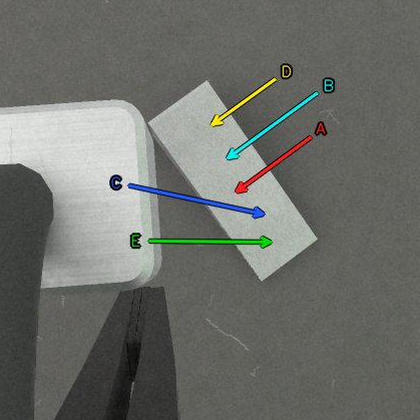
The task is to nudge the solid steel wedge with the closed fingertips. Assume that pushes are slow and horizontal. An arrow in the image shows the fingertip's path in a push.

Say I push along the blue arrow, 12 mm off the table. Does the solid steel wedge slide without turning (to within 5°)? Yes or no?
No
